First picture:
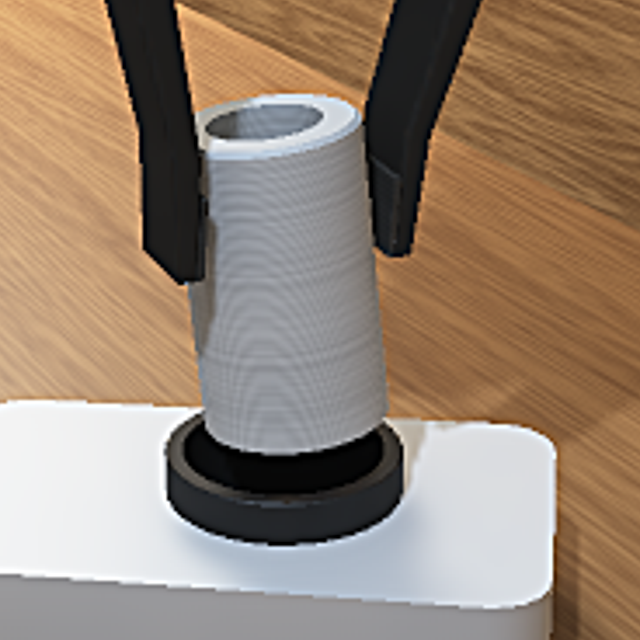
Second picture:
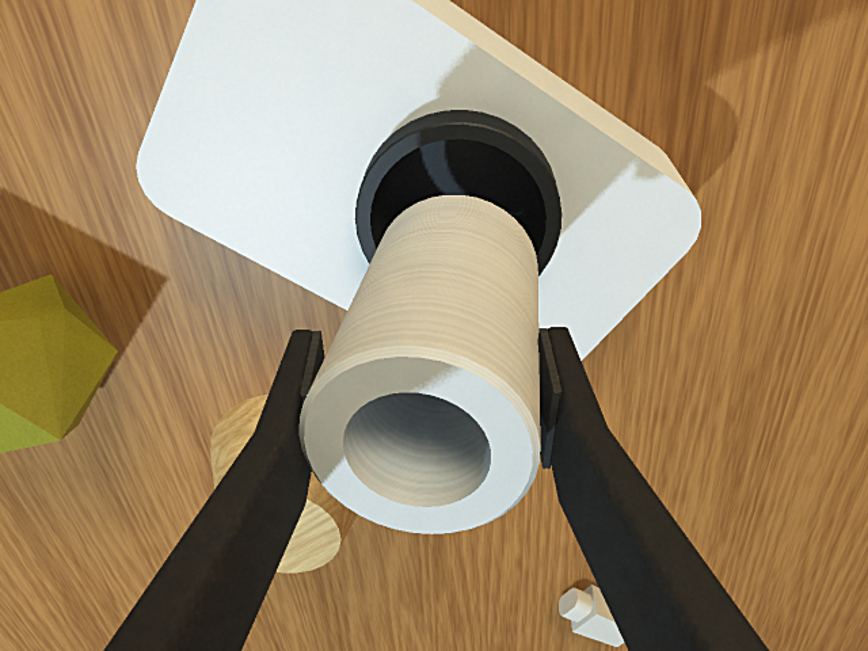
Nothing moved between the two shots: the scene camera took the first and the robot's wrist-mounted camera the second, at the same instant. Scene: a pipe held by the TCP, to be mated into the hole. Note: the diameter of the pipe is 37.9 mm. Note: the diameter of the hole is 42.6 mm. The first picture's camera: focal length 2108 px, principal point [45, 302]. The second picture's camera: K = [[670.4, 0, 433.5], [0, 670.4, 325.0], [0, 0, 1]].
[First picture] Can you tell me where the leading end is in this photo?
[296, 412]
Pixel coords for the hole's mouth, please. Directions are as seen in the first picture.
[283, 447]
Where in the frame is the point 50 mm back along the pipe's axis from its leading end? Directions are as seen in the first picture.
[270, 183]
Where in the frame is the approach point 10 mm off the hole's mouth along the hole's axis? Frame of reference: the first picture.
[282, 404]
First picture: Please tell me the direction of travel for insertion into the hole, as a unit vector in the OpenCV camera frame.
[0.06, 0.92, 0.39]
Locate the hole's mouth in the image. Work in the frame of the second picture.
[457, 225]
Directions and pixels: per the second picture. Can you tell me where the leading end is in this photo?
[456, 272]
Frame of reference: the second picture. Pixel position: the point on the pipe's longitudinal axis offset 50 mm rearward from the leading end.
[427, 402]
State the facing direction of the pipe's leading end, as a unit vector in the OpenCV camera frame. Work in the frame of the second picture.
[0.13, -0.51, 0.85]
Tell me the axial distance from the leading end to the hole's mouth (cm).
1.1 cm
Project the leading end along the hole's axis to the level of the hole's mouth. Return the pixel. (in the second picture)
[457, 249]
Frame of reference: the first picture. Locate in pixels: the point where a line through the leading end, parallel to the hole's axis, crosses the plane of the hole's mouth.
[296, 460]
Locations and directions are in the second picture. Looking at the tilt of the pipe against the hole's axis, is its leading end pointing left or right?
right
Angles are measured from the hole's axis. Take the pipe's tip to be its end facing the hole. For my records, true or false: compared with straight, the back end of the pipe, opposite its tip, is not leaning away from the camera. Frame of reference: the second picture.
True
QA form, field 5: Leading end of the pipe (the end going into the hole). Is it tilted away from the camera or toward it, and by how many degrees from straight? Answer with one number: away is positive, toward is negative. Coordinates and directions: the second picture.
3°
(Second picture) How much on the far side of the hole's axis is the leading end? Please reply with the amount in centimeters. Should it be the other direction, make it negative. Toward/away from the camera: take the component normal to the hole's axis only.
+0.7
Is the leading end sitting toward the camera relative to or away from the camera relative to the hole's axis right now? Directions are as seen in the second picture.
away
